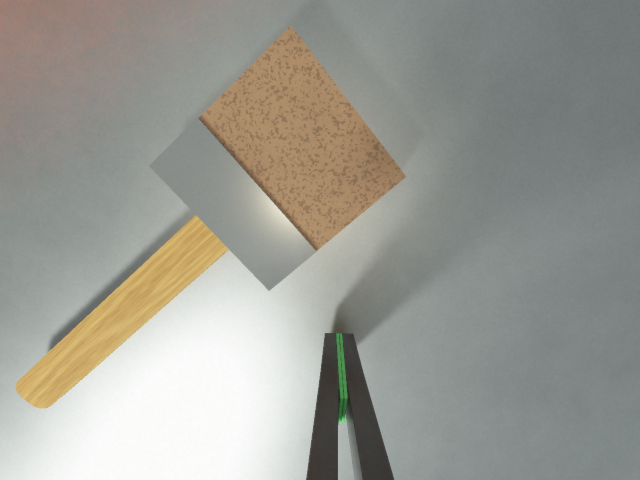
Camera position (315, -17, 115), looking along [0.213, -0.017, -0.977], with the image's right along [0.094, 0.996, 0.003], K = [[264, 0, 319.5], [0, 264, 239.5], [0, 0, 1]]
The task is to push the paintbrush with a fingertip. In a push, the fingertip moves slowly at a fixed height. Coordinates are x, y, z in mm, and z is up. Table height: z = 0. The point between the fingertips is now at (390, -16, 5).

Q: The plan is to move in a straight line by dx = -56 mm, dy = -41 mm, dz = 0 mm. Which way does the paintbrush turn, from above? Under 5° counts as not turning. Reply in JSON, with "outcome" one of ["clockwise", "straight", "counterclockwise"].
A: {"outcome": "straight"}

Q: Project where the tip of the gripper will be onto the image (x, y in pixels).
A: (232, 236)

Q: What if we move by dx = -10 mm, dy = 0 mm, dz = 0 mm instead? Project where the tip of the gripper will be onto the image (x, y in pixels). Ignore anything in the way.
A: (336, 326)

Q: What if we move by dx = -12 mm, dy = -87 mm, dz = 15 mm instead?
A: (126, 360)

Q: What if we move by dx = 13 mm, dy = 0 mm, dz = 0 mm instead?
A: (340, 369)
